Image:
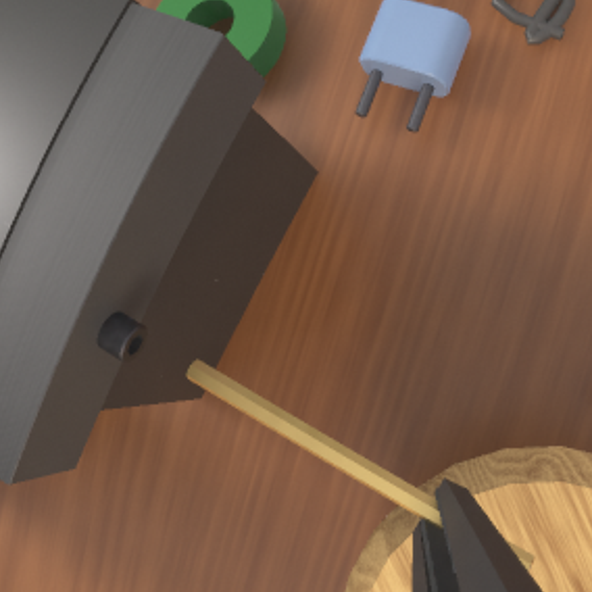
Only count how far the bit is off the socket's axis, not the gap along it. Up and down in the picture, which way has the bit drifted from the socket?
Up
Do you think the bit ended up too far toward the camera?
No
